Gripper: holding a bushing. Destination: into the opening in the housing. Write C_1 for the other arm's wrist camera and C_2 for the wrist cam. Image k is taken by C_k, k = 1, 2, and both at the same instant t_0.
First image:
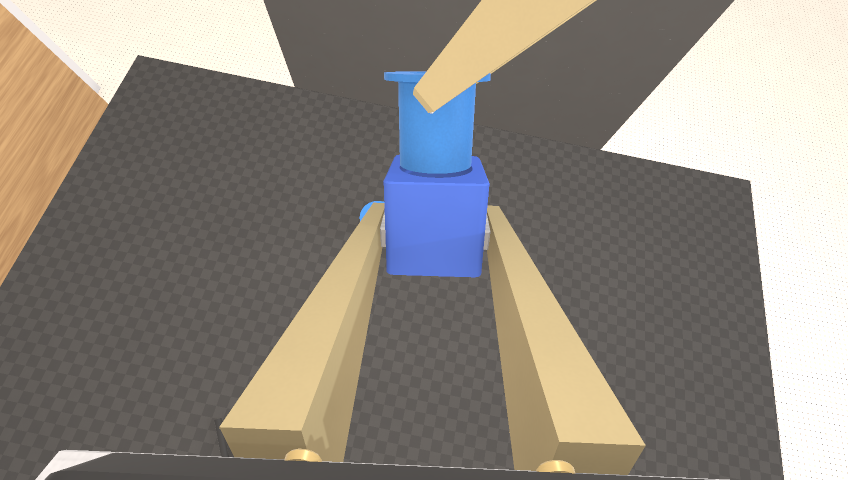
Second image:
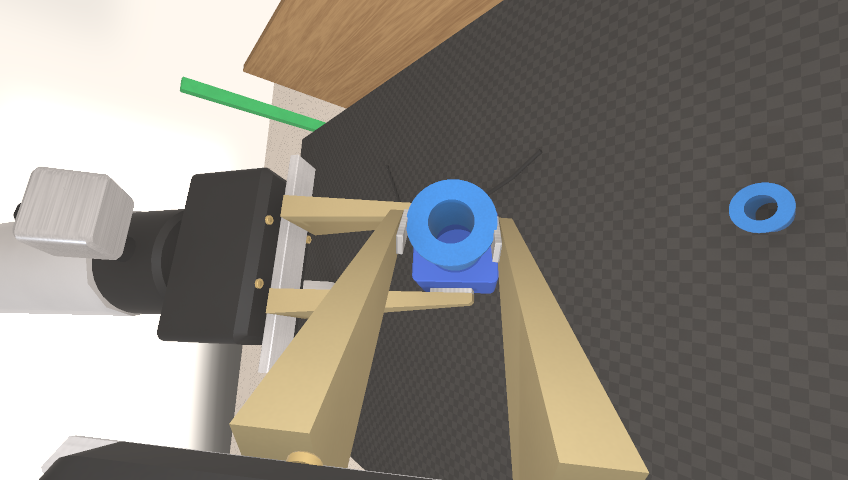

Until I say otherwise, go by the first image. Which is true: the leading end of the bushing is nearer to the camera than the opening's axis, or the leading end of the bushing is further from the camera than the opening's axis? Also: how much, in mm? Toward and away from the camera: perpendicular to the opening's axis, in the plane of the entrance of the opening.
0.0 mm
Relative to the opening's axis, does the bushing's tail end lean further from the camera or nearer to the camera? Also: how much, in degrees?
0 deg
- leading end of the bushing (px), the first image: (435, 163)
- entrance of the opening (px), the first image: (436, 167)
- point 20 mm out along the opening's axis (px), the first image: (437, 107)
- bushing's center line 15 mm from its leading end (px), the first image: (436, 119)
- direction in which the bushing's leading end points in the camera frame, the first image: [-0.01, 0.90, 0.43]
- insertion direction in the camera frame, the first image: [-0.01, 0.90, 0.43]
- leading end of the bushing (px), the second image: (455, 242)
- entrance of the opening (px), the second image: (455, 244)
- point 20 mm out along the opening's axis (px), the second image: (452, 230)
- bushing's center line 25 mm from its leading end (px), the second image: (451, 224)
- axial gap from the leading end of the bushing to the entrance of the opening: 1.2 mm
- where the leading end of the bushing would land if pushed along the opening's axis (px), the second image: (455, 243)
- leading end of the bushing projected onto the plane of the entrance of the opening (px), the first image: (435, 167)
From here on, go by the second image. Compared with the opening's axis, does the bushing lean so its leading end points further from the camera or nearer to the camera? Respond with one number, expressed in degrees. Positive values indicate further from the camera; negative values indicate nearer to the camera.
0
